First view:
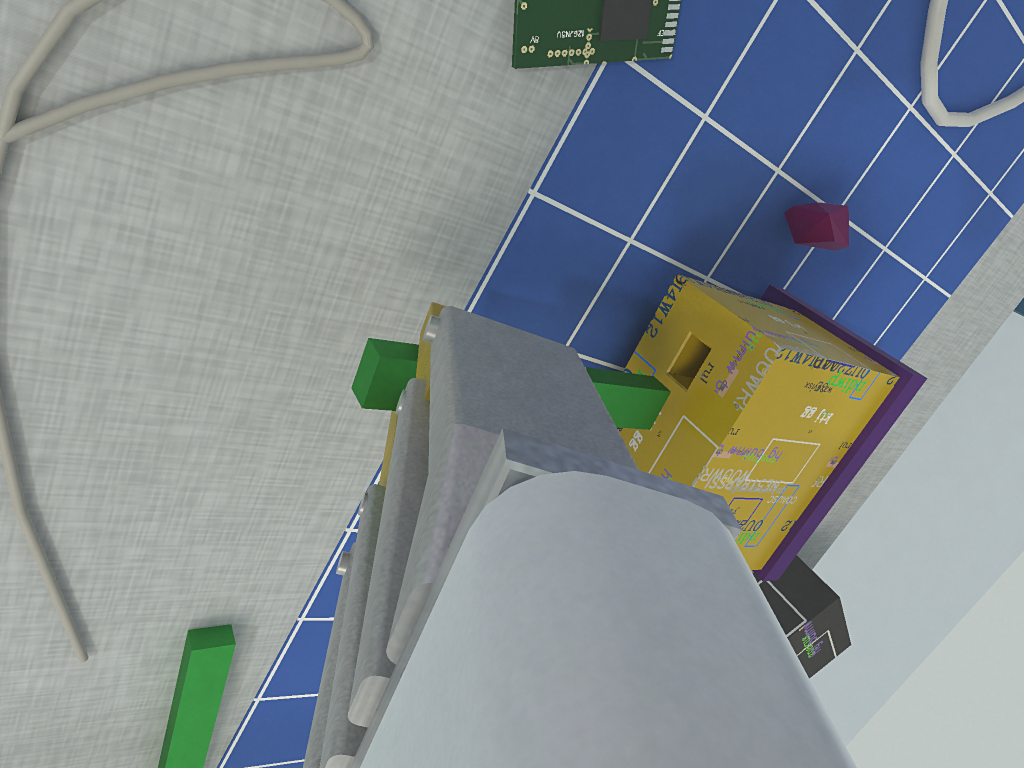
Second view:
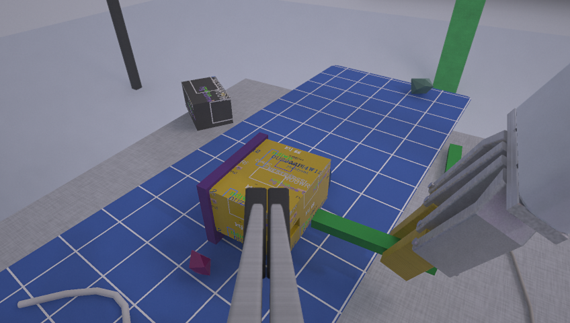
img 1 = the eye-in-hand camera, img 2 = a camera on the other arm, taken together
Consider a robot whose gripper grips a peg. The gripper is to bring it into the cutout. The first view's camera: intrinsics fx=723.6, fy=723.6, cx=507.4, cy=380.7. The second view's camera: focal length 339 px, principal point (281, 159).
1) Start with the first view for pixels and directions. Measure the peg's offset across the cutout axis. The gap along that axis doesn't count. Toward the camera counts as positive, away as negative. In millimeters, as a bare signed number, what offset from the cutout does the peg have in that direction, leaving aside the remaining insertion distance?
-2

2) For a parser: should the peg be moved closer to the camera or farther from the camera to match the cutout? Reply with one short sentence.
It should be moved closer to the camera.

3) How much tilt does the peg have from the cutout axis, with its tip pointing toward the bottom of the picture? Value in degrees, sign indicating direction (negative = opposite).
-2

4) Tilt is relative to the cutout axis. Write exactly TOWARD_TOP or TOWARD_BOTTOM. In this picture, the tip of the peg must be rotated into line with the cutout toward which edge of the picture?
TOWARD_BOTTOM

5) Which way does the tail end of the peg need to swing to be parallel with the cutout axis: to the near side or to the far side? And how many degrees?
1 deg to the near side

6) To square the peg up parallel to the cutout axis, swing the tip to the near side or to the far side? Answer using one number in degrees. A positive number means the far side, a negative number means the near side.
1

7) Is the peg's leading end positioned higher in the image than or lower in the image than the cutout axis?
lower

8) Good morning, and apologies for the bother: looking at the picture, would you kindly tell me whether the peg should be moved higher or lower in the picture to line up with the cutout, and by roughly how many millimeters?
Higher, by 14 mm

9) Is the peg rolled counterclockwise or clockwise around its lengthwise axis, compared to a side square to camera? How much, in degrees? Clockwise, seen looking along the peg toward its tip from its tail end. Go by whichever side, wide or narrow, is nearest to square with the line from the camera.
29 deg clockwise
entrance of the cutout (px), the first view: (688, 361)
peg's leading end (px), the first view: (652, 403)
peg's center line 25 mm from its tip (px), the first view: (586, 396)
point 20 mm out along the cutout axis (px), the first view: (640, 351)
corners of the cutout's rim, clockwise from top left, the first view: (690, 333), (710, 348), (685, 389), (667, 373)
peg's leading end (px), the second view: (314, 217)
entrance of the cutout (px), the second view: (295, 227)
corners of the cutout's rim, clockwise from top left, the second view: (299, 217), (299, 225), (290, 238), (290, 229)
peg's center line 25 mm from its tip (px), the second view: (346, 229)
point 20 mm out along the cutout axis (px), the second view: (319, 238)
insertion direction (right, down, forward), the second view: [-0.86, -0.29, 0.41]
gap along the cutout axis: 10 mm
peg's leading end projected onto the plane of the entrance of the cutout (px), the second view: (303, 213)
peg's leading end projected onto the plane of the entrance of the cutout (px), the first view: (674, 406)
